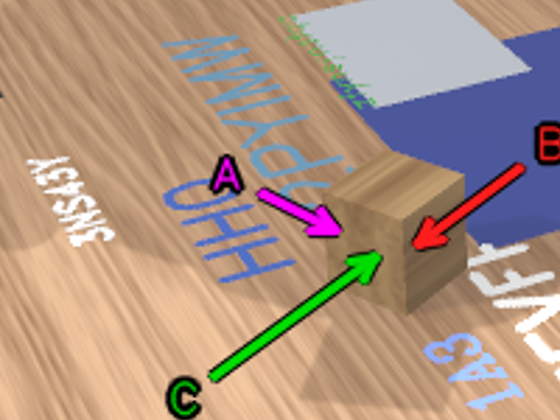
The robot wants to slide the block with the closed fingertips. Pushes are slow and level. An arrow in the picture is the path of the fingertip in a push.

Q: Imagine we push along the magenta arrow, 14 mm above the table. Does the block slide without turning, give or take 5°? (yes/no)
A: no
